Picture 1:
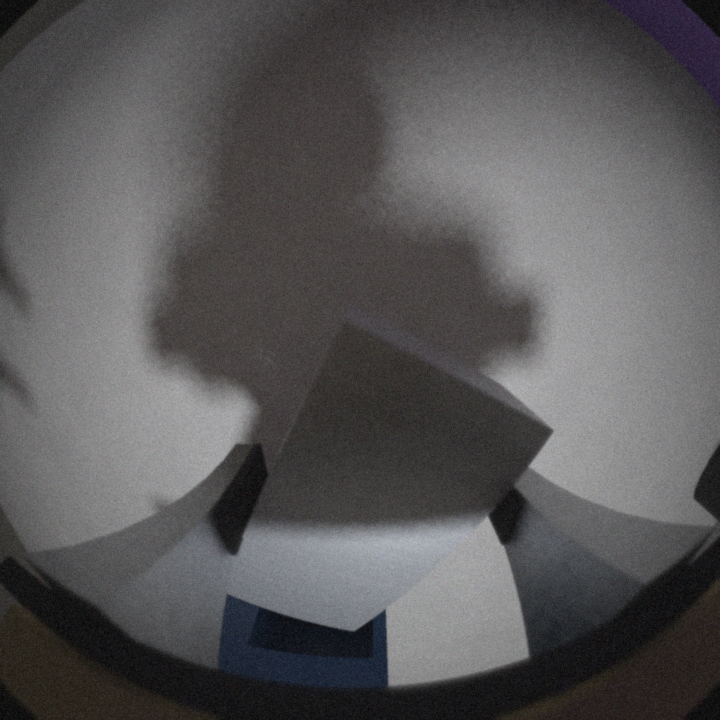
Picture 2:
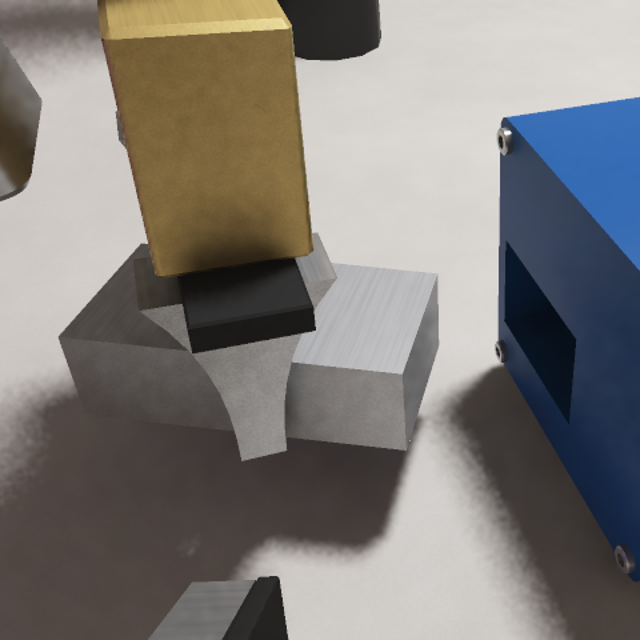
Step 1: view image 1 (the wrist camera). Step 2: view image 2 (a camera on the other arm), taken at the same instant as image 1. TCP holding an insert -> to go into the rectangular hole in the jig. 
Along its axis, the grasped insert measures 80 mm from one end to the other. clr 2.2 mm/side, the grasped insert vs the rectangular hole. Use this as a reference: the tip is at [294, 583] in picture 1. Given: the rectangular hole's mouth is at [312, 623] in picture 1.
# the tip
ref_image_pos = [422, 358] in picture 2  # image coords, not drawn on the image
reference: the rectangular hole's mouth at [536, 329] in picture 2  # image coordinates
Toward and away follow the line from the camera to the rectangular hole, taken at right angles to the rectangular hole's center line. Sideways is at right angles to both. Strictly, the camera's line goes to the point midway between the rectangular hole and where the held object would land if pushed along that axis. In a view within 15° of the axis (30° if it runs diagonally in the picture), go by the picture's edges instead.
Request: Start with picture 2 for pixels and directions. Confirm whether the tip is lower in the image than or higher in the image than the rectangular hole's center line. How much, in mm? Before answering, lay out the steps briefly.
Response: Tip at [422, 358], rectangular hole at [536, 329]
Gap along the axis ≈ 31.6 mm
Pushed straight in, it lands at [538, 330]
Its miss has a component of 1.4 px toward the bottom of the picture
Scale that way ≈ 3.79 px/mm
Offset = 1.4 / 3.79 = 0.4 mm
=> 0.4 mm lower
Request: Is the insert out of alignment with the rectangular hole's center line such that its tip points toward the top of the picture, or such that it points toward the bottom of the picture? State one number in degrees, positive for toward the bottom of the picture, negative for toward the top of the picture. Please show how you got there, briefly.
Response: Tip at [422, 358]
50 mm back along its center line: [228, 337]
If it were straight, that would be at [215, 408]
The difference has a component of 69.1 px toward the top of the picture
At about 4.11 px/mm, that's 69.1 / 4.11 = 16.8 mm
Its rear end leans asin(16.8 / 50) = 20° that way, so its tip points toward the bottom of the picture
=> 20
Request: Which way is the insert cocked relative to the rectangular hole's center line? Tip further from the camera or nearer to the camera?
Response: nearer
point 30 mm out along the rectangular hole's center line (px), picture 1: [299, 585]
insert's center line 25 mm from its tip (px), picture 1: [326, 544]
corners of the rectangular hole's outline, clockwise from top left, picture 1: [264, 589], [373, 596], [373, 658], [247, 645]
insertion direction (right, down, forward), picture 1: [0.04, 0.97, 0.25]
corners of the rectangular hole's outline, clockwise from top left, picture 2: [505, 239], [576, 339], [568, 424], [504, 321]
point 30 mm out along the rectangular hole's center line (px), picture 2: [427, 355]
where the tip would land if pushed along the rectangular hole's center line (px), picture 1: [309, 624]
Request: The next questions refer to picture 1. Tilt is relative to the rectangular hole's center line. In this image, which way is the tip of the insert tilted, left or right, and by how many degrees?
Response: Left, 26 degrees
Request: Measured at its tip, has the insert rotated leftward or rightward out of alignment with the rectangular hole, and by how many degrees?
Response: Leftward, 26°
